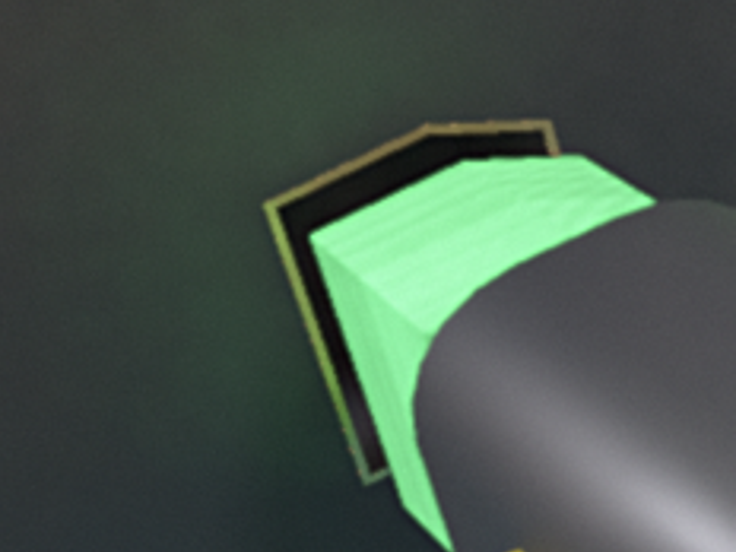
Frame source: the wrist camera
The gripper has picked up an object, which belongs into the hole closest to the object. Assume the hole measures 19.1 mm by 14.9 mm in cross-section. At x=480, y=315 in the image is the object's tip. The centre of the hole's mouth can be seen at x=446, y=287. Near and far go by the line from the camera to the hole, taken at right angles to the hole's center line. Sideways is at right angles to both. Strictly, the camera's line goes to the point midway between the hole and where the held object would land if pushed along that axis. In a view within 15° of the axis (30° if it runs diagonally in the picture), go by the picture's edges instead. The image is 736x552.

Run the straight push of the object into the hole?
Yes. It's lined up and straight, so push it straight in.
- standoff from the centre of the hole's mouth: 0.004 m
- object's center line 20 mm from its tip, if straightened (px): x=675, y=470
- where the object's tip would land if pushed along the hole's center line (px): x=446, y=288
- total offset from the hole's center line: 0.000 m
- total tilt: 0°
